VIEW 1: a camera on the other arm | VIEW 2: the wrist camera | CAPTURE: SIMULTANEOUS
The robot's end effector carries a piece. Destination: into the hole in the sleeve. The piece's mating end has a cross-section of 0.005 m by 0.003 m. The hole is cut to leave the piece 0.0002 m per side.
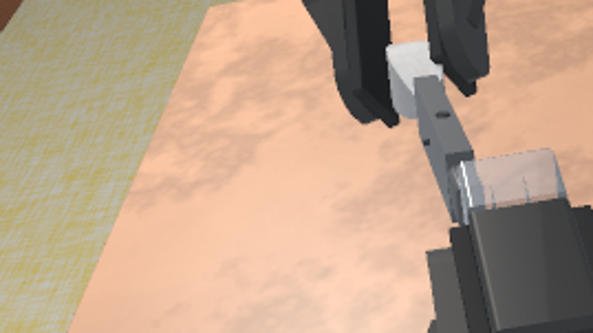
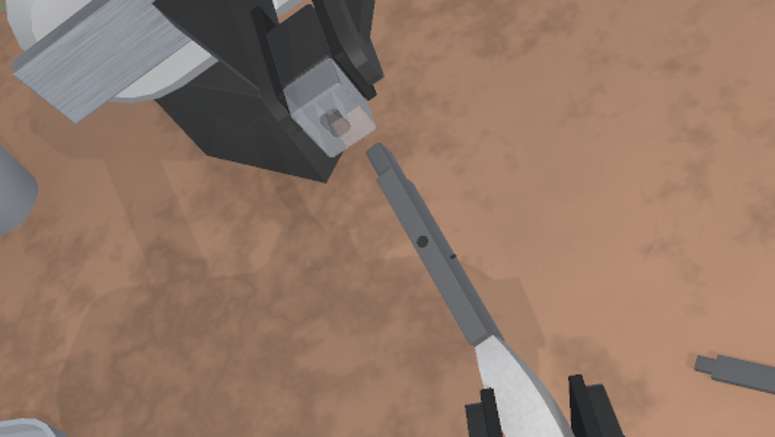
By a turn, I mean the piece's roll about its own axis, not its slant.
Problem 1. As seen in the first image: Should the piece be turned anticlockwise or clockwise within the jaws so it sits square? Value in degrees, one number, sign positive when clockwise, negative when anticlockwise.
-21.6

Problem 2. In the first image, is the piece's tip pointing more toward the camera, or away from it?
toward

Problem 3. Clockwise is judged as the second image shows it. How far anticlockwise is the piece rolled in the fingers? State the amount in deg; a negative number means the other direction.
21.6

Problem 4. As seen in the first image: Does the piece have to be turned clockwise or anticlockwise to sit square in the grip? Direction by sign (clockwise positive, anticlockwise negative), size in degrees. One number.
-21.6
